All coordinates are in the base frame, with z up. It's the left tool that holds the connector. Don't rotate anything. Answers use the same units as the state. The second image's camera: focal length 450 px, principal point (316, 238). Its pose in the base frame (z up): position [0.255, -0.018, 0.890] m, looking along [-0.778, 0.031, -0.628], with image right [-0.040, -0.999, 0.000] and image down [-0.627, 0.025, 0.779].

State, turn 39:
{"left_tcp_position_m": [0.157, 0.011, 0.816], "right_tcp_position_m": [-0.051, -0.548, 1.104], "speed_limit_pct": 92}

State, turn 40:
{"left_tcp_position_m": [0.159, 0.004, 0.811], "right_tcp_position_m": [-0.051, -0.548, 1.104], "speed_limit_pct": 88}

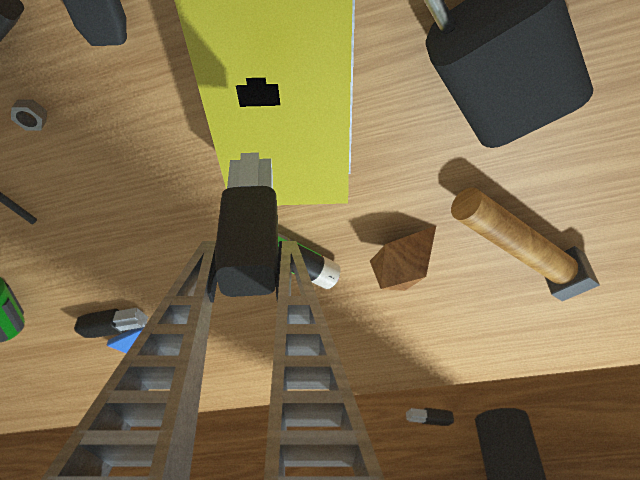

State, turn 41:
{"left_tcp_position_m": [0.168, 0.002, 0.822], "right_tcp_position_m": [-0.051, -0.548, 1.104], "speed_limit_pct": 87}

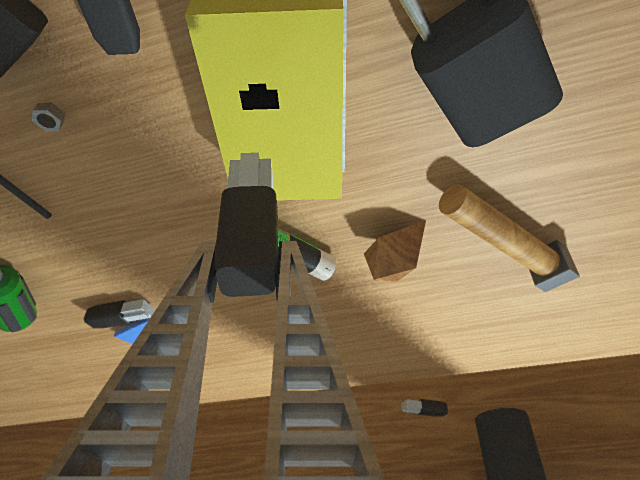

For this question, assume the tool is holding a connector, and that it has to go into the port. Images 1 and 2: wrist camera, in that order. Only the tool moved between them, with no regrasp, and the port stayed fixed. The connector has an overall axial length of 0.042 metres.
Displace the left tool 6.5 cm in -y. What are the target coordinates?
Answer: [0.168, -0.063, 0.822]
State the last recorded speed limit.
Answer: 87%
